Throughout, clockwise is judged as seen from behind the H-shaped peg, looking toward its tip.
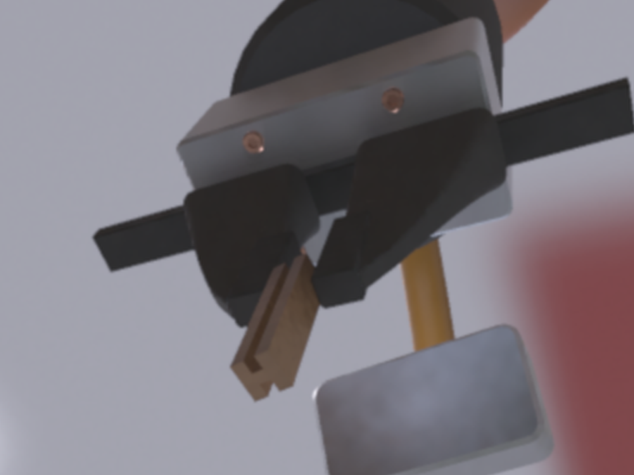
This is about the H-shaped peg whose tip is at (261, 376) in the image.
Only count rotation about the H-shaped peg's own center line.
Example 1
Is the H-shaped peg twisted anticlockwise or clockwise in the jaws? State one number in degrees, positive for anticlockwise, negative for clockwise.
-11

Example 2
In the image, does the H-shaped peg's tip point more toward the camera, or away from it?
Toward
